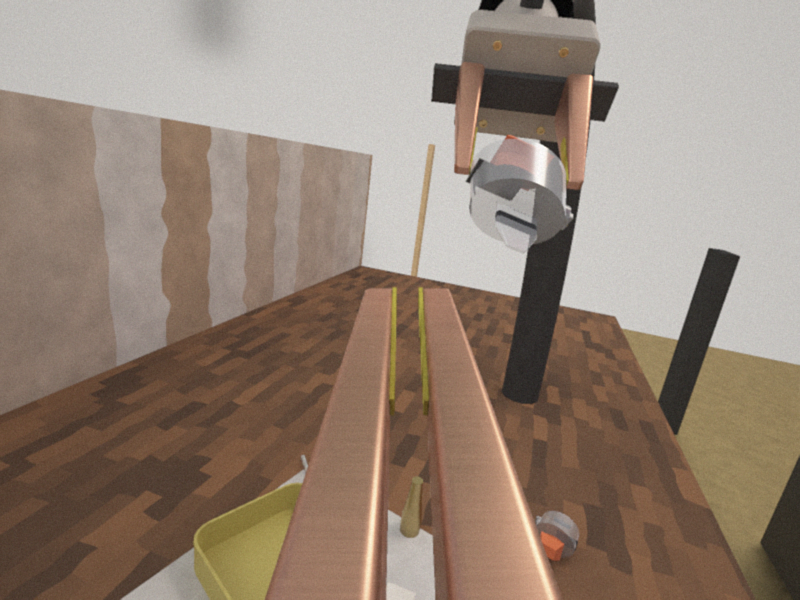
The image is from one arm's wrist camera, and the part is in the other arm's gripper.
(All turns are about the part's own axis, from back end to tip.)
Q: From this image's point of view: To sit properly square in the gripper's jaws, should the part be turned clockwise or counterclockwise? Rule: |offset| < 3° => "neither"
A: counterclockwise
